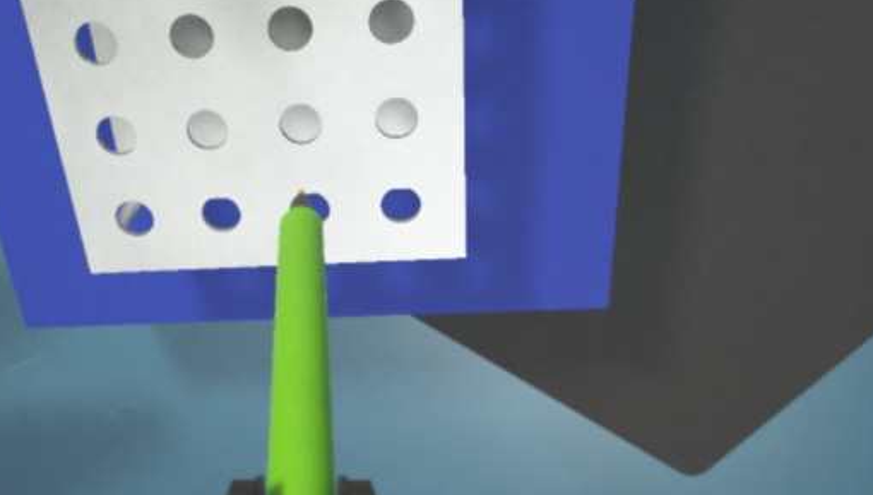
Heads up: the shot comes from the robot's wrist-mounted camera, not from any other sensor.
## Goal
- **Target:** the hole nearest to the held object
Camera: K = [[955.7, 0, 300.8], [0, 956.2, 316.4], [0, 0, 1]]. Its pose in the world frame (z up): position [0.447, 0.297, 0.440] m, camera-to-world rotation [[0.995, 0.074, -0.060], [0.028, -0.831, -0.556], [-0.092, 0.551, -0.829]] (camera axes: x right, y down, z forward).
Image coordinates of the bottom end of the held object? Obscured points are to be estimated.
(301, 190)
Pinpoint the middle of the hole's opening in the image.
(300, 124)
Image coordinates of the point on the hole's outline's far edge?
(296, 144)
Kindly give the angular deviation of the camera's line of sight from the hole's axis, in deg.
23 degrees
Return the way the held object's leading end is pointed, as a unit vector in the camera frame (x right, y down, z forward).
[0.00, -0.52, 0.86]
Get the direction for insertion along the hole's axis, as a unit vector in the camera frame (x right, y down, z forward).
[0.09, -0.55, 0.83]
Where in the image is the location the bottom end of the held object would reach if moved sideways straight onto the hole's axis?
(289, 172)
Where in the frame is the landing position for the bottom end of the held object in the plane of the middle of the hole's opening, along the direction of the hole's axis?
(311, 140)
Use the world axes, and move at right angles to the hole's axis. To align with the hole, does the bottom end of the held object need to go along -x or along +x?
-x
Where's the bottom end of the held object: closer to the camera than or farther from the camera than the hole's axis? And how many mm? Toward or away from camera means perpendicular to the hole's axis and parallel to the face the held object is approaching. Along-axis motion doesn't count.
farther, 4 mm
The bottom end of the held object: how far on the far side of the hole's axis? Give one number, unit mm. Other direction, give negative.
+4
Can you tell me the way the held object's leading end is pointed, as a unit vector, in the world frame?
[-0.09, -0.05, -0.99]
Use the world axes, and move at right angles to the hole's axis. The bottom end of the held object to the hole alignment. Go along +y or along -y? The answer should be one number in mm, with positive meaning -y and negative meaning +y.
-4
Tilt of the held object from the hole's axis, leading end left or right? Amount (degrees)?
left, 5 degrees
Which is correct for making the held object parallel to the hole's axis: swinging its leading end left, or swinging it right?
right
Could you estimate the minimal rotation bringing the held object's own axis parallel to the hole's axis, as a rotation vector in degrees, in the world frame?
[3, -5, 0]
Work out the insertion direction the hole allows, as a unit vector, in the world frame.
[0.00, 0.00, -1.00]
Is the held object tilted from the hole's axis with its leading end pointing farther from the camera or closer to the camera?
farther
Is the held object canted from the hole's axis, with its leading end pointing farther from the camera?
yes
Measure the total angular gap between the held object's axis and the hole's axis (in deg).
6 degrees
